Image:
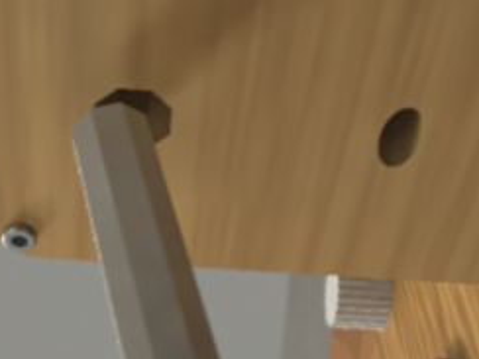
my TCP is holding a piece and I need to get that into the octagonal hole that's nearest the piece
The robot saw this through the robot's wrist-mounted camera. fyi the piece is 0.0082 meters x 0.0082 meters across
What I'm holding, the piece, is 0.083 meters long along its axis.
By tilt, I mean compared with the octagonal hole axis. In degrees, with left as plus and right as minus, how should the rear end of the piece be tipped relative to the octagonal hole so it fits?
+13.3°
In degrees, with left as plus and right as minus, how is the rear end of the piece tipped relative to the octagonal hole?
-13.3°
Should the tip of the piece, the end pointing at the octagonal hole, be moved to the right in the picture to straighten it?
Yes
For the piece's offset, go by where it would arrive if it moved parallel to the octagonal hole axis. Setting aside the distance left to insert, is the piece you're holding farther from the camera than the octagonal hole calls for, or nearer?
Nearer
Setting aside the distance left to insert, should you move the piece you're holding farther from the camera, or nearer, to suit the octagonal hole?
Farther
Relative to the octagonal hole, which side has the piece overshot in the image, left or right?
Left
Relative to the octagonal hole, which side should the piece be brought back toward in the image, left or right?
Right
